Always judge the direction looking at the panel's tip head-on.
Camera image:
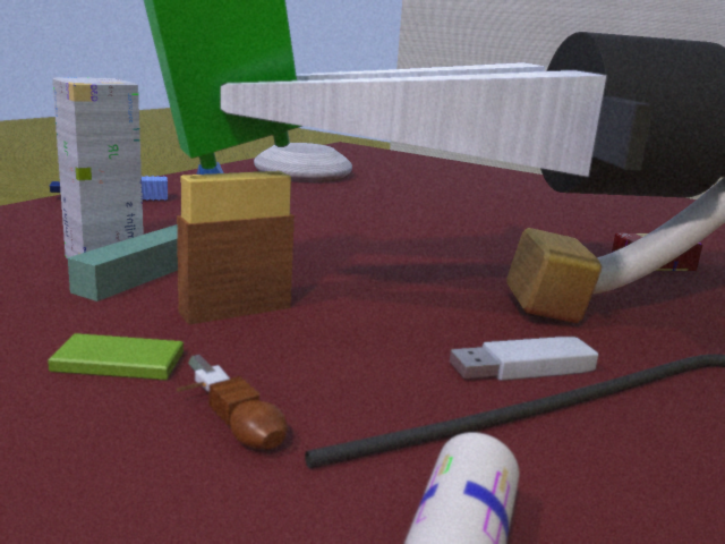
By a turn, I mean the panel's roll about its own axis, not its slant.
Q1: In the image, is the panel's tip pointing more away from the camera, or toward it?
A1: Away

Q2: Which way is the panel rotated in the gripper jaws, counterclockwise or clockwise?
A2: Clockwise
